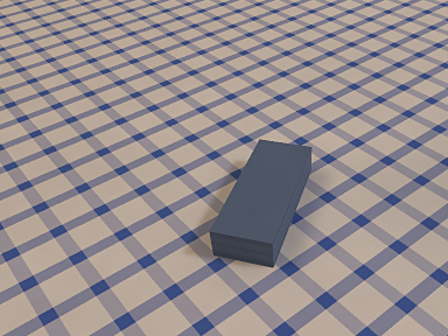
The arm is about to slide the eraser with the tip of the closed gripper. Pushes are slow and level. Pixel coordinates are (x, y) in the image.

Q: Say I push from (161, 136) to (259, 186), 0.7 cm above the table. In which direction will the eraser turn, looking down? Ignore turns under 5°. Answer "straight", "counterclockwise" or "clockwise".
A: clockwise
